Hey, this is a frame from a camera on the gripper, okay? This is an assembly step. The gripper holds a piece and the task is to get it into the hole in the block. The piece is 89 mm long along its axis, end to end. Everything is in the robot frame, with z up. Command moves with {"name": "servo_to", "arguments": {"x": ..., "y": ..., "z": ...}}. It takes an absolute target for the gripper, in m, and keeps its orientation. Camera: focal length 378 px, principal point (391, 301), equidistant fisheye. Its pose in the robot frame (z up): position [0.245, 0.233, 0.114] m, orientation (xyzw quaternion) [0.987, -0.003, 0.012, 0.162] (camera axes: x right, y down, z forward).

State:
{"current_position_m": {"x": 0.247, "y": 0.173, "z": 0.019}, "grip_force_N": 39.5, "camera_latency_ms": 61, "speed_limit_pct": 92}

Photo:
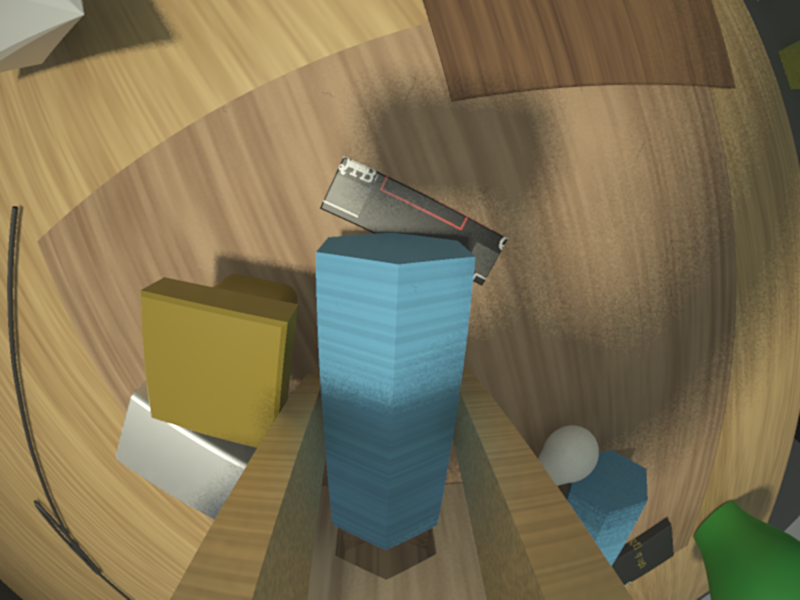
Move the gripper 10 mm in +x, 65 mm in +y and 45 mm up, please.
{"name": "servo_to", "arguments": {"x": 0.257, "y": 0.238, "z": 0.064}}

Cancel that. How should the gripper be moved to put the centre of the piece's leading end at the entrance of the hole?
{"name": "servo_to", "arguments": {"x": 0.247, "y": 0.158, "z": 0.021}}
